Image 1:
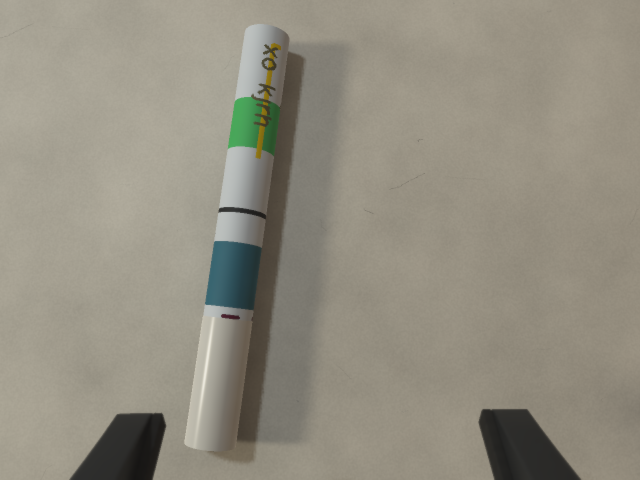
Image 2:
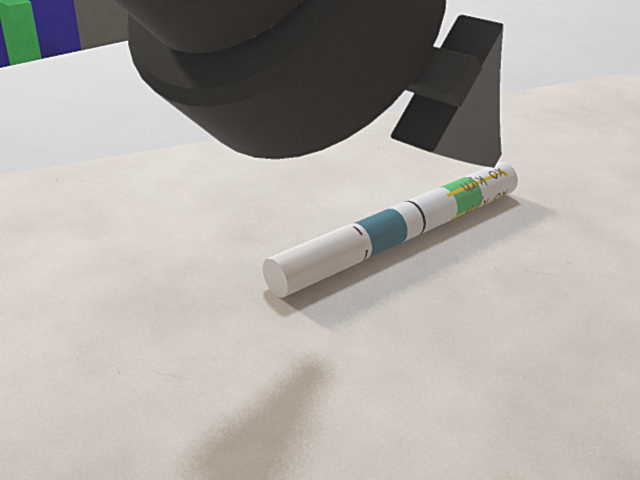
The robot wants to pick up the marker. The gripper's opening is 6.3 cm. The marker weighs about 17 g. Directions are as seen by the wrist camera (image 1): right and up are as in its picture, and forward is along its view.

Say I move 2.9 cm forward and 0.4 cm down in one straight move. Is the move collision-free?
Yes
